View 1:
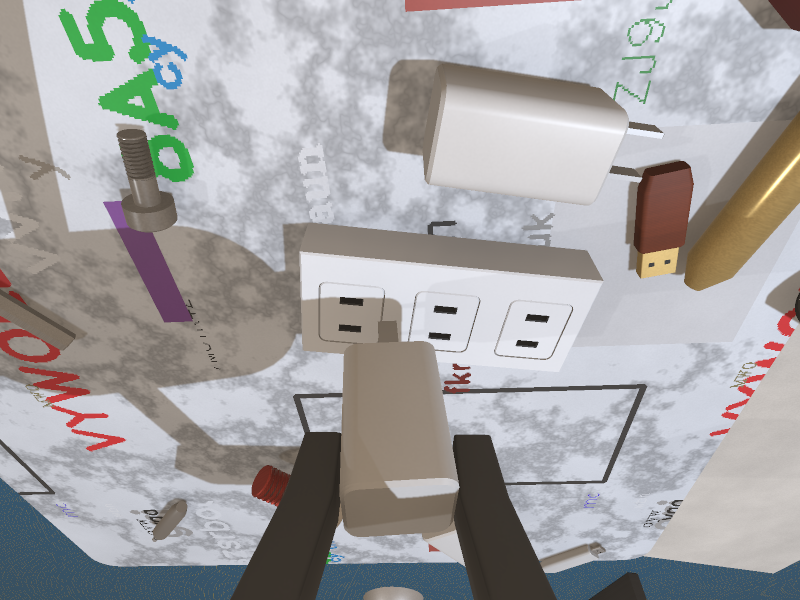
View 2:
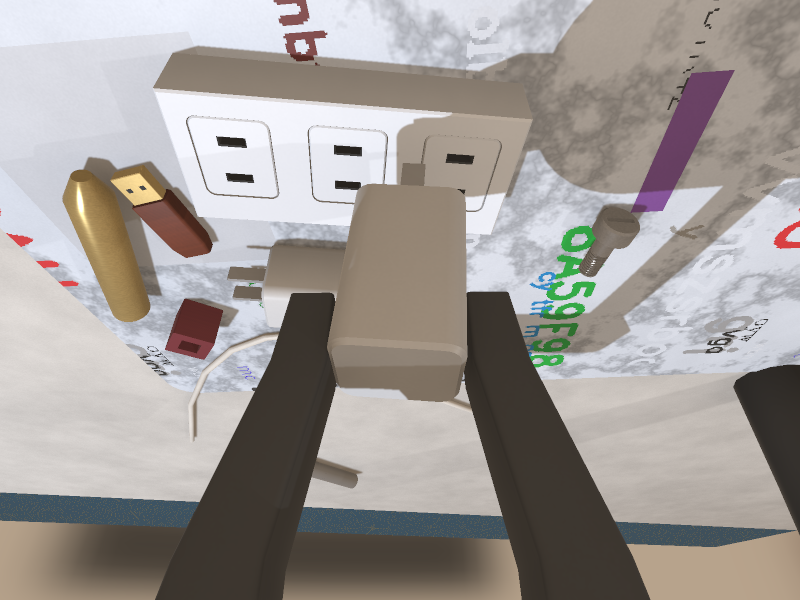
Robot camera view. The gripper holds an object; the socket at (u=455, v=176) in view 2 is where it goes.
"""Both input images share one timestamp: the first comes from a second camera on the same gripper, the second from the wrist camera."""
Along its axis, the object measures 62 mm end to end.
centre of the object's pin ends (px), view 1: (387, 335)
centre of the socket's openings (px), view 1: (350, 315)
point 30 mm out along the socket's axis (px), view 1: (341, 380)
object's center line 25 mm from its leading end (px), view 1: (391, 392)
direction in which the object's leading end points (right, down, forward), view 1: [-0.07, -0.63, 0.77]
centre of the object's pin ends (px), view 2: (413, 182)
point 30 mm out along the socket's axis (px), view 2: (464, 250)
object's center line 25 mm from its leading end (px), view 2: (408, 246)
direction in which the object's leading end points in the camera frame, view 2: [0.08, -0.81, 0.58]
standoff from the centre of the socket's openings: 7 mm
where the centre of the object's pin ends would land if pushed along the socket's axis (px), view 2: (413, 168)
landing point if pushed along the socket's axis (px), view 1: (387, 322)
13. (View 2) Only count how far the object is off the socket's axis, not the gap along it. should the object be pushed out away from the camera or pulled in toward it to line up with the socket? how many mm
pushed out away from the camera, 5 mm
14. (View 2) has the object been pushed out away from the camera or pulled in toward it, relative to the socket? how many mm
pulled in toward the camera, 5 mm
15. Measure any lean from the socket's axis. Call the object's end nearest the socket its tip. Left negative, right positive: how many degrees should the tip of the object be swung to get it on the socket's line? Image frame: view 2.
-4.6°
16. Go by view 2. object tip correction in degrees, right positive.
-4.6
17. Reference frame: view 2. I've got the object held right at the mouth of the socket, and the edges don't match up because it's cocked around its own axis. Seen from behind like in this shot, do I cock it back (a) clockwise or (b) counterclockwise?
a
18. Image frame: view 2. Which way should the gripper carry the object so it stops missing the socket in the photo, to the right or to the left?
It should carry it to the right.
